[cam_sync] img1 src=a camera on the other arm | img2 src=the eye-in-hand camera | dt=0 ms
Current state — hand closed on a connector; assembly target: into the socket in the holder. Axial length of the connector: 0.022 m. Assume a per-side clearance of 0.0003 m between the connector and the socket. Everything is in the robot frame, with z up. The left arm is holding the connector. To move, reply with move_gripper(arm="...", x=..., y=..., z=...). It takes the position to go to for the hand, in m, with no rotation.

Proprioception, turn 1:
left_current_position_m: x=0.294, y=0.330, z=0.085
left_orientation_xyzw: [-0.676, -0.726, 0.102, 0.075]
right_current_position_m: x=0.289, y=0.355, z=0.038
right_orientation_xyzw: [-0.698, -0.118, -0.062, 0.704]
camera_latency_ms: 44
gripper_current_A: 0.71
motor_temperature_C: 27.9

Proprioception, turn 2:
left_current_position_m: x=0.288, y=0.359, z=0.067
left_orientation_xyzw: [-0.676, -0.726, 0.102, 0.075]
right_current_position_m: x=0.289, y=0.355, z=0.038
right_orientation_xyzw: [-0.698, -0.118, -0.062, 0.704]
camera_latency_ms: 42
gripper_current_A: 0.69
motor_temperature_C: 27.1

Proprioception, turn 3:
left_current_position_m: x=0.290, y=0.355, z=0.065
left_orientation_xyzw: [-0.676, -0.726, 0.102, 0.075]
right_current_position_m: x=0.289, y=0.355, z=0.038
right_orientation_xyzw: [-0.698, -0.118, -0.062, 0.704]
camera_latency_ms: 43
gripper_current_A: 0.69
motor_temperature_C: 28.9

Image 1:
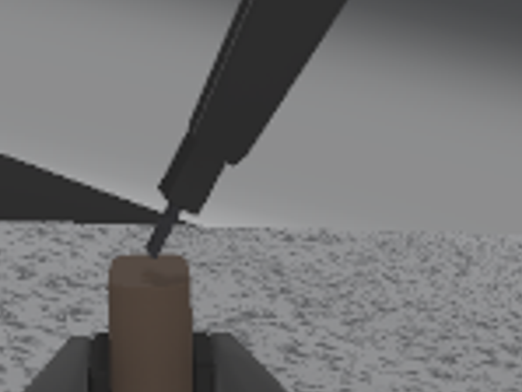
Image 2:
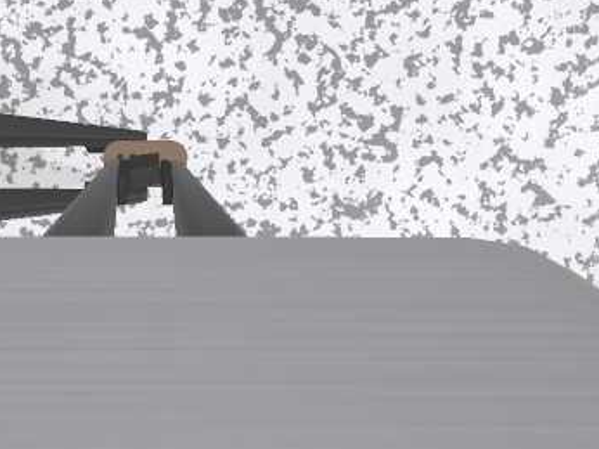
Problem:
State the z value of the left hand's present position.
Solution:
0.065

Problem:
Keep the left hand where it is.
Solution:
move_gripper(arm="left", x=0.290, y=0.355, z=0.065)
